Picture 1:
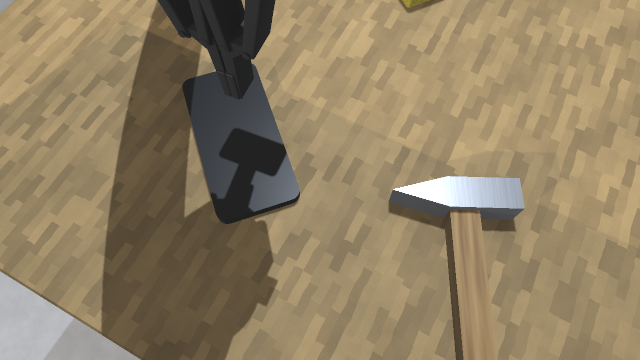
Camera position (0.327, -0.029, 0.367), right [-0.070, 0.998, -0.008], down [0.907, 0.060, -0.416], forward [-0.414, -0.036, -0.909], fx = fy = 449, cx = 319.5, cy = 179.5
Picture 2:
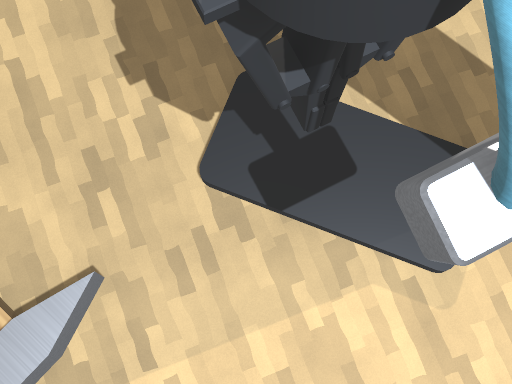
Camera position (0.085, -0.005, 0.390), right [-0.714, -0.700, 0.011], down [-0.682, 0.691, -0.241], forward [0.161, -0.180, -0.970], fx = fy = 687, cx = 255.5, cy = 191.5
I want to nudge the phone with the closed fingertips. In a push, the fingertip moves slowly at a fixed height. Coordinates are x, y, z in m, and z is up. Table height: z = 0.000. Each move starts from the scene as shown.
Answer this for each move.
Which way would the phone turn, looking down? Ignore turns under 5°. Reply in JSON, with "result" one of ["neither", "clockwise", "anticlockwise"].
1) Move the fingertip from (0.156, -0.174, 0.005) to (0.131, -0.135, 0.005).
{"result": "neither"}
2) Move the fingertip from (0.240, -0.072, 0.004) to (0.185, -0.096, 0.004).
{"result": "neither"}
